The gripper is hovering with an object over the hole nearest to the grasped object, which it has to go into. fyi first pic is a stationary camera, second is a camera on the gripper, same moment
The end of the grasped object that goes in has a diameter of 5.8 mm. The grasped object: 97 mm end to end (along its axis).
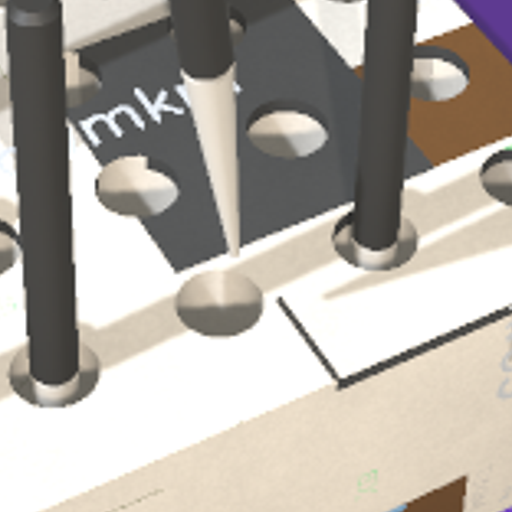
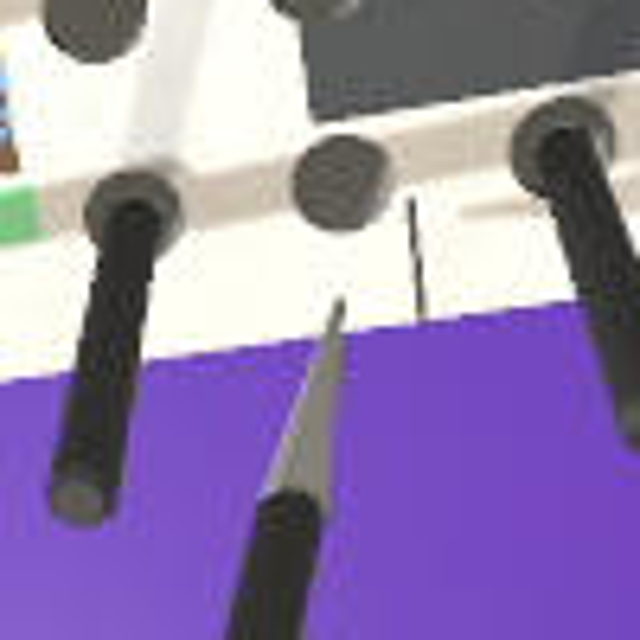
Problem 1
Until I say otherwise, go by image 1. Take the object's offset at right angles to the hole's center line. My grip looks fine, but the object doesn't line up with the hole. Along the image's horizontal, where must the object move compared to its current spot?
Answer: To the left of it.
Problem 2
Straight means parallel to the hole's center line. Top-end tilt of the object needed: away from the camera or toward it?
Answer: The top end needs tilting 8° away from the camera.
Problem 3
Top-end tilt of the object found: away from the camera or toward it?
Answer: The top end is tilted 8° toward the camera.
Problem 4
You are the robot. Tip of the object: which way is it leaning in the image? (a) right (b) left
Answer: a
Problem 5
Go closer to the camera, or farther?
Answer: Farther.
